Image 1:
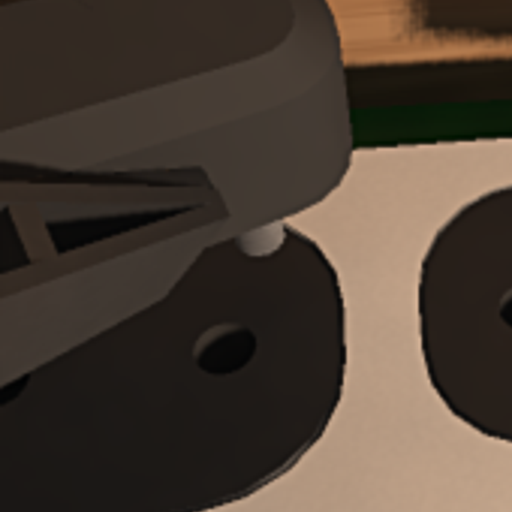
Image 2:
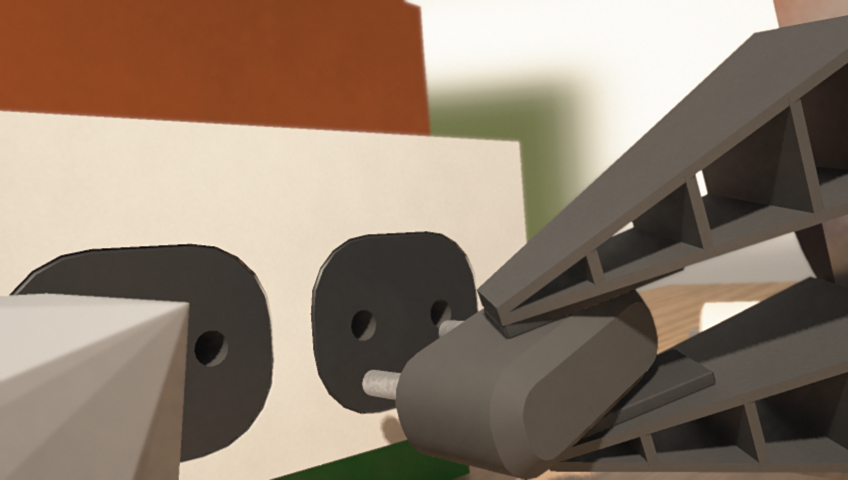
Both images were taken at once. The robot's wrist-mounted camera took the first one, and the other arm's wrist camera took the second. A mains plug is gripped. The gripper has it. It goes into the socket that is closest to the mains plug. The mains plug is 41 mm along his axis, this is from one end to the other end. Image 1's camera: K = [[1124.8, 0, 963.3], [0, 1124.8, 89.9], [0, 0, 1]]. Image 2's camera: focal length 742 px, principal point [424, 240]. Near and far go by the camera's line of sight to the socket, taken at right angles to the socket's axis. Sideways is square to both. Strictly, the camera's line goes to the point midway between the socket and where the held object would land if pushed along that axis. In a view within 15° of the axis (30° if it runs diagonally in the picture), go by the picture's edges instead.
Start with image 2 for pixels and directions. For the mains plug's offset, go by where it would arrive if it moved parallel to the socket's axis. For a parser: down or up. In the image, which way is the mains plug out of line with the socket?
down

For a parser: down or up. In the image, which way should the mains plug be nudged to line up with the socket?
up

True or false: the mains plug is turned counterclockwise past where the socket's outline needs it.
True

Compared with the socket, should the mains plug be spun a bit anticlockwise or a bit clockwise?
clockwise

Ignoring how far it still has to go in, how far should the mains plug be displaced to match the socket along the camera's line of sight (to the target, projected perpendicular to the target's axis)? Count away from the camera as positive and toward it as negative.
+3.3 mm
